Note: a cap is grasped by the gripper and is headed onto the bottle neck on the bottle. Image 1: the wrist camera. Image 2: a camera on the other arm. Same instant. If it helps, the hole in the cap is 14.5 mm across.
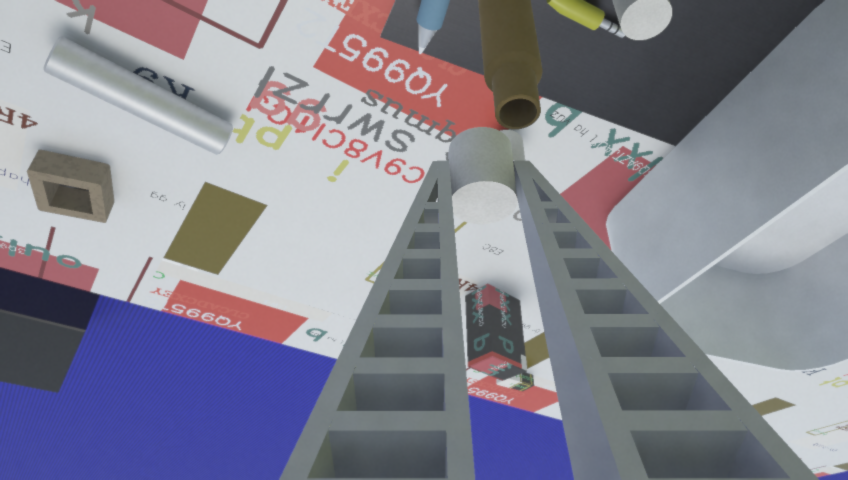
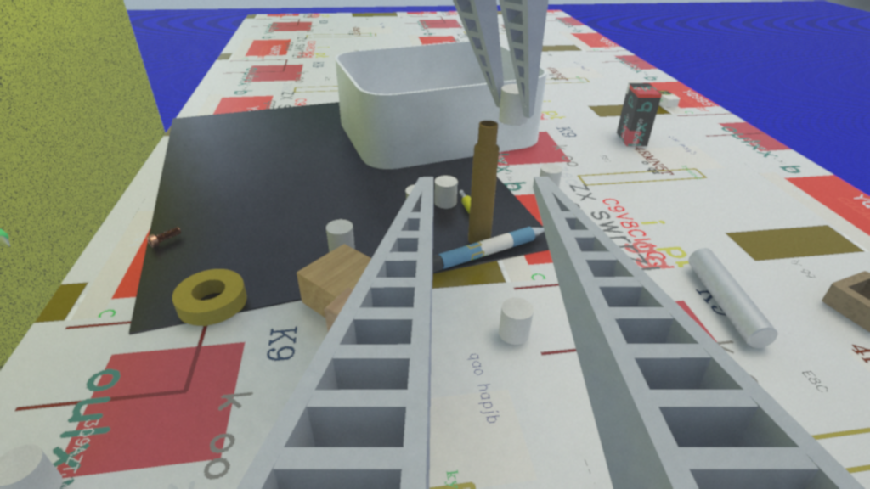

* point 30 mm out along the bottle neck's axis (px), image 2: (492, 76)
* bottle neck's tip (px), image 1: (518, 113)
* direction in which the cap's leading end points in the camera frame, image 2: [-0.01, 0.81, 0.58]

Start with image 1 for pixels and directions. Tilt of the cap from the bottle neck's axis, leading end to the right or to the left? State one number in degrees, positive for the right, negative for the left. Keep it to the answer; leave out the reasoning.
0
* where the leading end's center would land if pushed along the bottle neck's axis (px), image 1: (479, 144)

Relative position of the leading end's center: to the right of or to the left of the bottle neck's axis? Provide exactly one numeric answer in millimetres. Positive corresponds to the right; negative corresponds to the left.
-12

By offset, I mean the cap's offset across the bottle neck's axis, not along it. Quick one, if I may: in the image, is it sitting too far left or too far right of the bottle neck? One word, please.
left
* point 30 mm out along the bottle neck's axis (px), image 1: (528, 196)
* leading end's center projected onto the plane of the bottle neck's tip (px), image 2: (512, 123)
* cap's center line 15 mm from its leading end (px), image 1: (482, 188)
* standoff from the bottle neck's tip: 2 mm

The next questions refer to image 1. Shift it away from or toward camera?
Toward

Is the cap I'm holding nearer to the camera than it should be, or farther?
It's farther than it should be.
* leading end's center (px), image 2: (512, 120)
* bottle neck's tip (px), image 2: (488, 123)
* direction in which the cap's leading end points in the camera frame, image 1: [0.01, -0.81, 0.59]
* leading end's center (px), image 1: (479, 149)

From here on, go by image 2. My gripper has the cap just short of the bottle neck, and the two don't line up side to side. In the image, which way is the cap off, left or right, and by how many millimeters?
Right, 15 mm

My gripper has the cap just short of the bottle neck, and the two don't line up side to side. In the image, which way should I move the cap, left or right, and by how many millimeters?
Left, 15 mm
